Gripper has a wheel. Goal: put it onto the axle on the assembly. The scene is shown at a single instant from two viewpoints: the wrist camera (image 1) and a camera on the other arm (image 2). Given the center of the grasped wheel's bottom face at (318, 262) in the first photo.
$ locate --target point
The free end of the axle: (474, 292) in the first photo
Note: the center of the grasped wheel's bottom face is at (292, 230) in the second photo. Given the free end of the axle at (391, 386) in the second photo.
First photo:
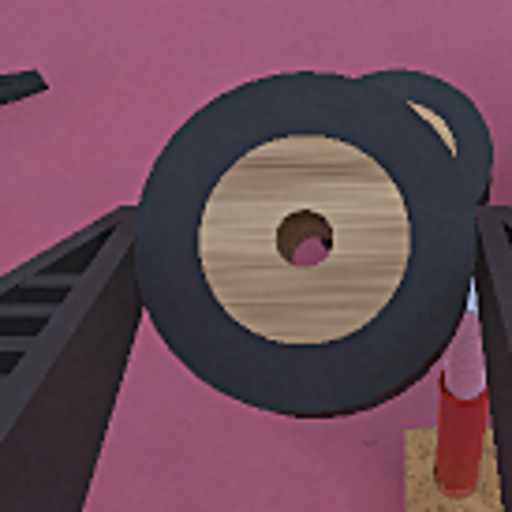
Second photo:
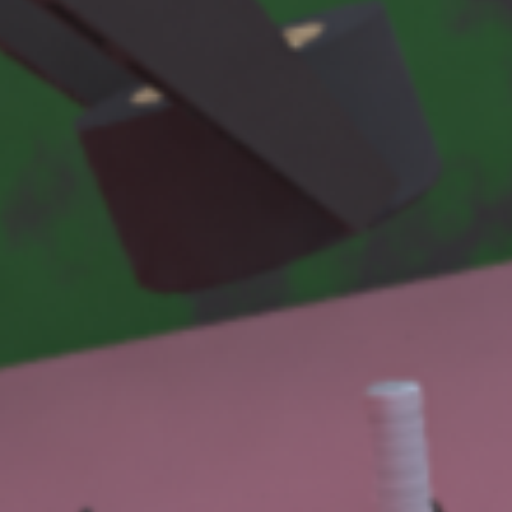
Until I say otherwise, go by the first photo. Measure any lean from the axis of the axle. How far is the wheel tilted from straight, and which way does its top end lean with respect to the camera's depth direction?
15 degrees, top end toward the camera
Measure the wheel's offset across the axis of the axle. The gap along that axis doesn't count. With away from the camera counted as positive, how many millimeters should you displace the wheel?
1.9 mm
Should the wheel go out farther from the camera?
Yes
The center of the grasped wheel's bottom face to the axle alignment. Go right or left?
Right
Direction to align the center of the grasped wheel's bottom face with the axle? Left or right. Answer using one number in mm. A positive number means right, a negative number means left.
17.4
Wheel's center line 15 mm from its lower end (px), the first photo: (307, 243)
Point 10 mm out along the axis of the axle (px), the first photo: (477, 259)
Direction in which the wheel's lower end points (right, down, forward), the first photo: [0.04, 0.21, 0.98]
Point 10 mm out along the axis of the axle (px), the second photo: (380, 284)
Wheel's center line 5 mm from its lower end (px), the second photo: (274, 184)
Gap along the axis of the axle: 14.3 mm
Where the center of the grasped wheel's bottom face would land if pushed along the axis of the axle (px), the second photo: (307, 367)
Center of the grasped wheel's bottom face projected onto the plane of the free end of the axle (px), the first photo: (325, 310)
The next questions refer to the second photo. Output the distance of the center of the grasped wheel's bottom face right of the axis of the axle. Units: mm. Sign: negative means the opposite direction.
-8.1
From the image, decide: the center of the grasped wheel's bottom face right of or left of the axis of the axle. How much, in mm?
Left, 8.1 mm
